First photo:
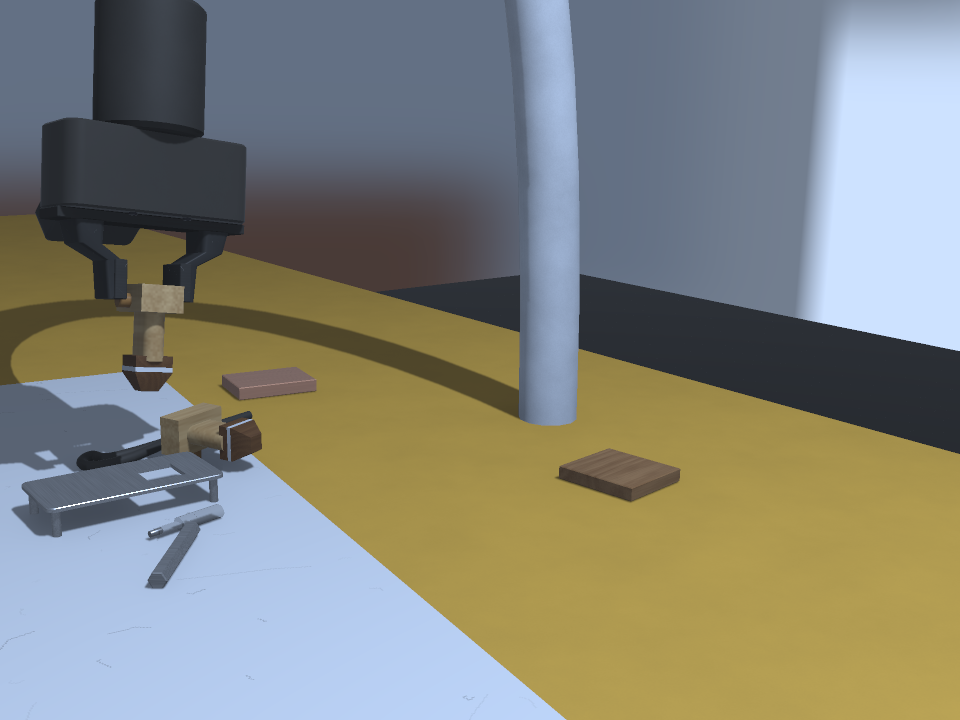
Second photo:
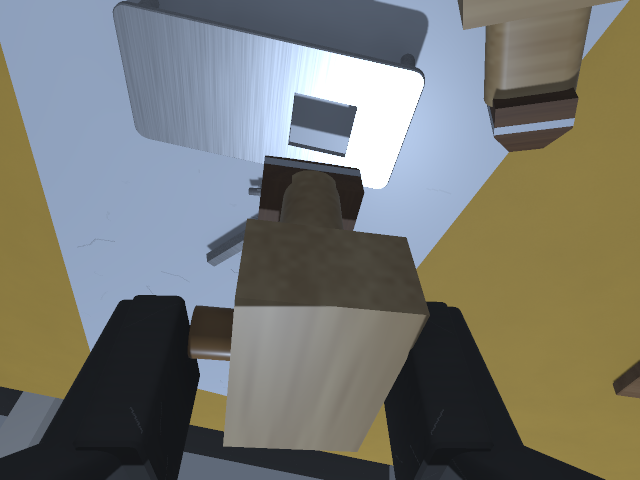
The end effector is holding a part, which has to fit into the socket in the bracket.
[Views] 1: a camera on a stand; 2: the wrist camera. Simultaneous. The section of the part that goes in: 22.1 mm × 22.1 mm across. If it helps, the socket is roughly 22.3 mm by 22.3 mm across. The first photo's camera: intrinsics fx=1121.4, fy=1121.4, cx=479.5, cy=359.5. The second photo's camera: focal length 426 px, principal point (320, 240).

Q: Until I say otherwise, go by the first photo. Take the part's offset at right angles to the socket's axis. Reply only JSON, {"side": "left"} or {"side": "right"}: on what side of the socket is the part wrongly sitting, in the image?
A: {"side": "left"}

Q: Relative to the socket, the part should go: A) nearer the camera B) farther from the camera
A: A

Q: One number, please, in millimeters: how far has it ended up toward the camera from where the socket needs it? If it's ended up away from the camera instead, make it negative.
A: -13.8 mm

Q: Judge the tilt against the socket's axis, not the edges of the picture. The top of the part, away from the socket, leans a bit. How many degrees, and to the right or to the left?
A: 5° to the right

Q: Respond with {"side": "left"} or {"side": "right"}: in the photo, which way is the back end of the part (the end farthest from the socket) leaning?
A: {"side": "right"}

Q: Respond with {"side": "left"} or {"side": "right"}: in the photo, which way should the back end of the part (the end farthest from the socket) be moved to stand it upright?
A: {"side": "left"}

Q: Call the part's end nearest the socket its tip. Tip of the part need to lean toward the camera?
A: No

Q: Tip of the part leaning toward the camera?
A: Yes

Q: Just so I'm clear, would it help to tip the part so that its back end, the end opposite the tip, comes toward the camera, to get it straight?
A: Yes
